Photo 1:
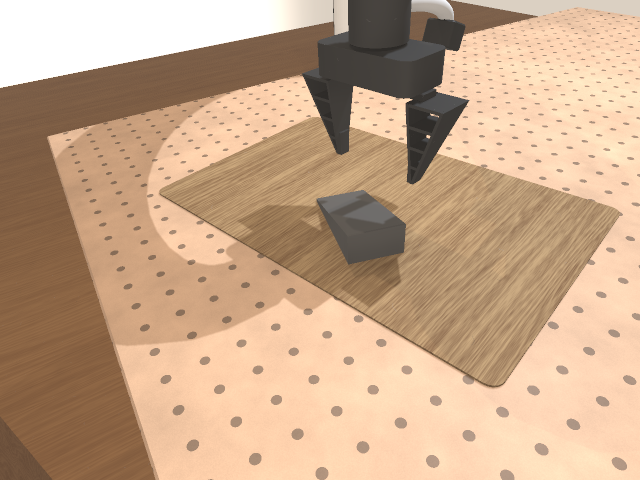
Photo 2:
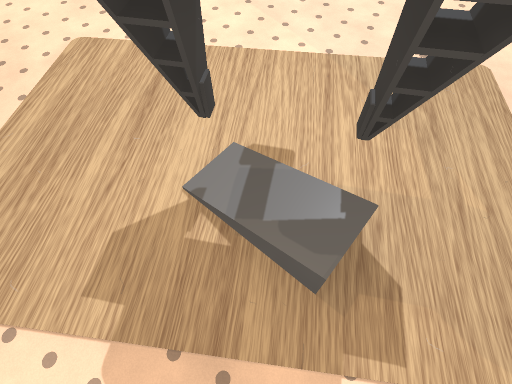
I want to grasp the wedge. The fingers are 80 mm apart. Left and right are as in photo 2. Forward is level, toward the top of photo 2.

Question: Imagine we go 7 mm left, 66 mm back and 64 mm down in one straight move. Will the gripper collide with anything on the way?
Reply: Yes
